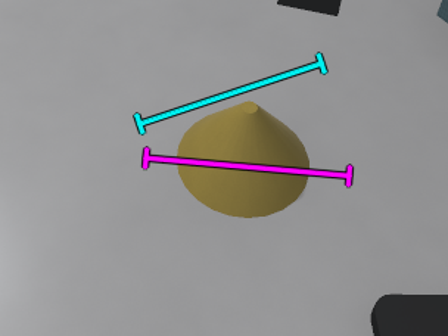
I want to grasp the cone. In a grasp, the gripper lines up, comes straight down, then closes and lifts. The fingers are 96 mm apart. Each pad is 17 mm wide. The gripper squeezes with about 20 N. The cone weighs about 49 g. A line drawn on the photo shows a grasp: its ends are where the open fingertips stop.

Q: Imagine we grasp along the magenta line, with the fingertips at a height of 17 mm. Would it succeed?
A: No.
